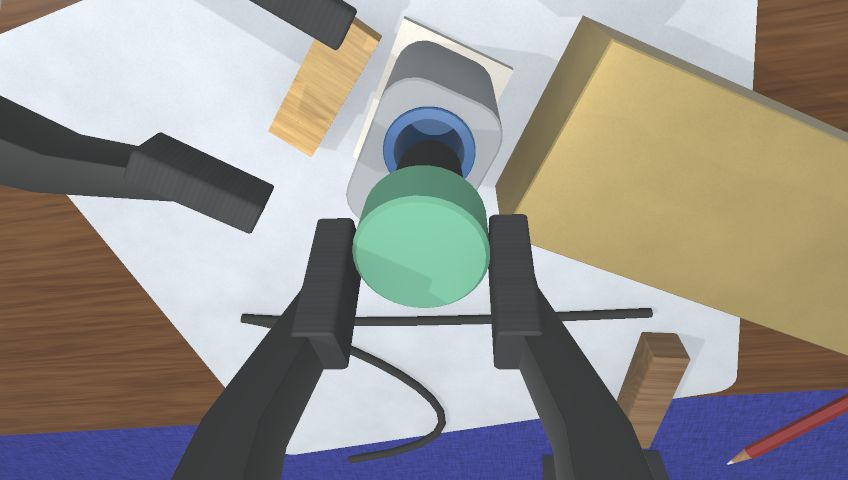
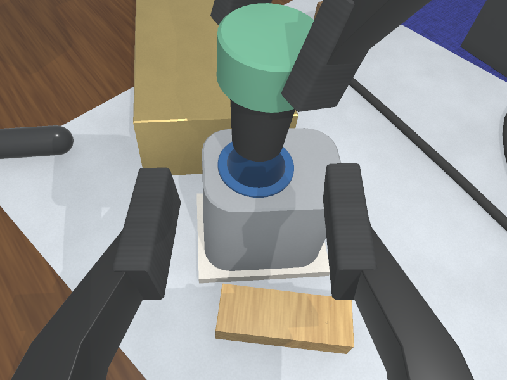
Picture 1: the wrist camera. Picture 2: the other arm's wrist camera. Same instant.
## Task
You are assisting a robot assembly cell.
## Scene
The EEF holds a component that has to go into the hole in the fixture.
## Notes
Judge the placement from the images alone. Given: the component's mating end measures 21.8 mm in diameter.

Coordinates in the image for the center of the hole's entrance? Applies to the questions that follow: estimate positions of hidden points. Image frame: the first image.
x=428, y=153

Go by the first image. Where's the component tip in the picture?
x=429, y=169

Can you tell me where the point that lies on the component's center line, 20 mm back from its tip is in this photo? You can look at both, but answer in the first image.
x=426, y=202

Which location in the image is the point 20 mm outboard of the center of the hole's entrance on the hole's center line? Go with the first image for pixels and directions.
x=425, y=182

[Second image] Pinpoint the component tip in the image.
x=257, y=141

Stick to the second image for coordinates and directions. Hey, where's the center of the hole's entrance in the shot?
x=256, y=163

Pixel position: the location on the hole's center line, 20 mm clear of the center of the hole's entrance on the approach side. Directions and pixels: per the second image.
x=261, y=127

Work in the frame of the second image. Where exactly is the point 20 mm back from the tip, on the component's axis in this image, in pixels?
x=263, y=100

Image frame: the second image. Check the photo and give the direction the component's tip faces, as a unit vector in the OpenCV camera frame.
[-0.09, 0.57, 0.81]

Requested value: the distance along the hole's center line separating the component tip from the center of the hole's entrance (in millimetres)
12.1

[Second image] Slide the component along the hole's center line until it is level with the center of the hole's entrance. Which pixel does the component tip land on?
x=254, y=162

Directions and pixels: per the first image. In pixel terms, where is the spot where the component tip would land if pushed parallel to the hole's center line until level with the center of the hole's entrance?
x=431, y=153

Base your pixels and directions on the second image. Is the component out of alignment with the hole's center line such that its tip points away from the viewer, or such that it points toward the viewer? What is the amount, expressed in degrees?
0°

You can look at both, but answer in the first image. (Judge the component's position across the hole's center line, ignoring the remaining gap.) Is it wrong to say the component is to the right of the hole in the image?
No

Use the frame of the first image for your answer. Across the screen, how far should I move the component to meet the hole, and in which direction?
0.8 mm to the left
